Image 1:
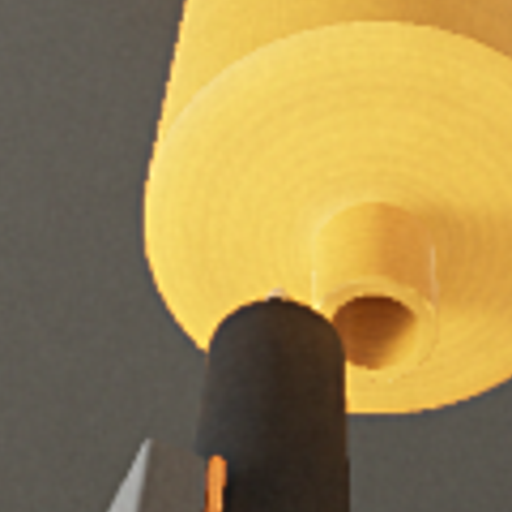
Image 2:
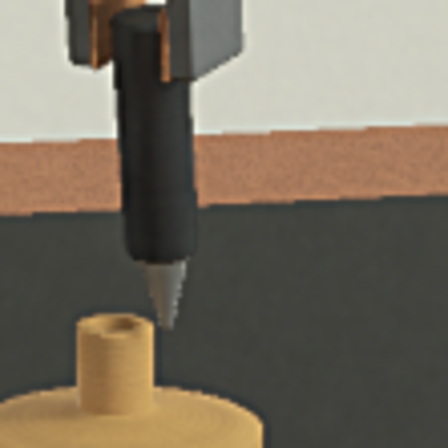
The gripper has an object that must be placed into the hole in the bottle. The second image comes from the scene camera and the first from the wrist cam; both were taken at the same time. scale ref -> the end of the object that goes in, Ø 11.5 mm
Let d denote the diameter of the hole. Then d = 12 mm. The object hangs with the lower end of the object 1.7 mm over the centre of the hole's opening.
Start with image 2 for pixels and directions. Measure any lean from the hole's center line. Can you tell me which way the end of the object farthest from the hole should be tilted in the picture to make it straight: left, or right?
Right
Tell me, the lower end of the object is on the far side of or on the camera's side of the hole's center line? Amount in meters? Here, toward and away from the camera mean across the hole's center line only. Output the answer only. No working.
0.0080 m to the camera's side
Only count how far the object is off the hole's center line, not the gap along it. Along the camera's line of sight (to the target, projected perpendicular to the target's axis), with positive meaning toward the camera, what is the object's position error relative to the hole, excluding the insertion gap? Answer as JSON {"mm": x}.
{"mm": 8.0}
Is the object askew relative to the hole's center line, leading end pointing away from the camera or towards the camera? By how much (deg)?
10 degrees away
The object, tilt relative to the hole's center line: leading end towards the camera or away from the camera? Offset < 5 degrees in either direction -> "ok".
away
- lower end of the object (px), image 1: (278, 295)
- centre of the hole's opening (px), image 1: (373, 332)
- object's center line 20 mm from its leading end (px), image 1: (275, 368)
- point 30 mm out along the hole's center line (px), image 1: (373, 488)
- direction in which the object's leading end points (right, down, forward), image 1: [0.00, -0.44, 0.90]
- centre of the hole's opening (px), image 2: (114, 324)
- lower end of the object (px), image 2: (166, 325)
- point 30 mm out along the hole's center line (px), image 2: (112, 189)
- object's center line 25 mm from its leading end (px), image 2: (160, 217)
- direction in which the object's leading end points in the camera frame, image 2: [0.08, 0.96, 0.25]
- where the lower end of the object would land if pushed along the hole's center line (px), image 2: (166, 333)
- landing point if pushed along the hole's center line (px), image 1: (279, 287)
